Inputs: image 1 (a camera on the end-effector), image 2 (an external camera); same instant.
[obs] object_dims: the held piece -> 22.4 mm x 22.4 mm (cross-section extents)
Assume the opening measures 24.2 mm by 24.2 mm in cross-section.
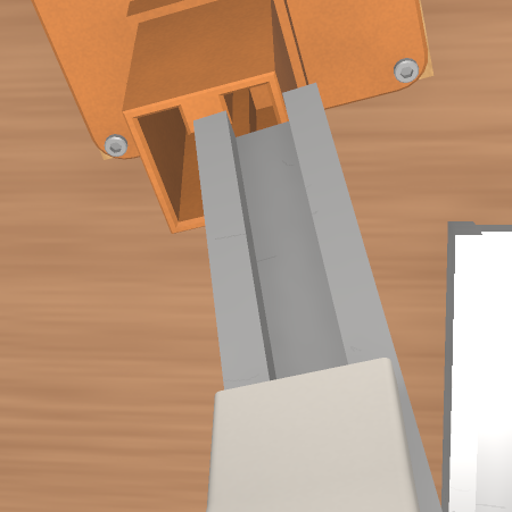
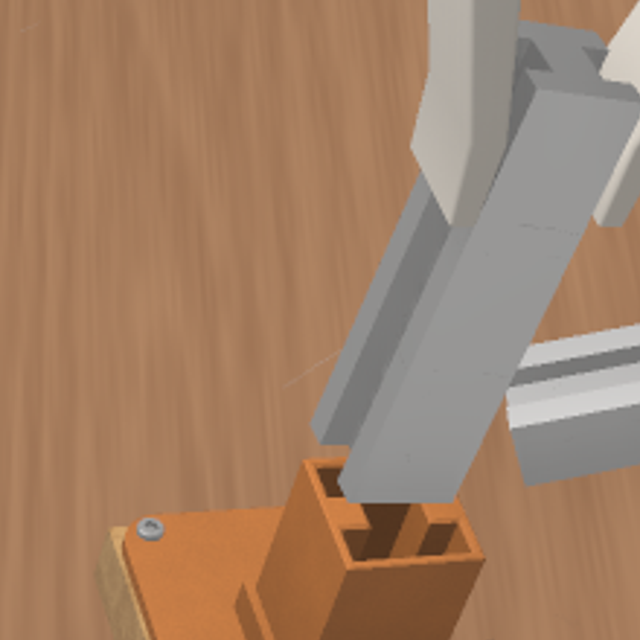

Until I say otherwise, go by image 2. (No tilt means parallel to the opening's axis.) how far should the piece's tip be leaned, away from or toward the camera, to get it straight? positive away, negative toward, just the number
+6.8°
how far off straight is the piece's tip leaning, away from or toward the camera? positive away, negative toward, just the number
-6.8°
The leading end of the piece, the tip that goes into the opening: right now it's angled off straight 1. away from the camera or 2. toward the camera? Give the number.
2
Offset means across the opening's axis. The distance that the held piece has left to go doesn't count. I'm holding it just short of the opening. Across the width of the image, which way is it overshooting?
To the left.
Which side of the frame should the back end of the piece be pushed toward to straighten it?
Left
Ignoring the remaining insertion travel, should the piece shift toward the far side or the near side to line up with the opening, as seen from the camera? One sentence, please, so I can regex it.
It should shift toward the near side.
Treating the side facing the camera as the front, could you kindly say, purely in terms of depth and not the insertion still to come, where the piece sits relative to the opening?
Behind it
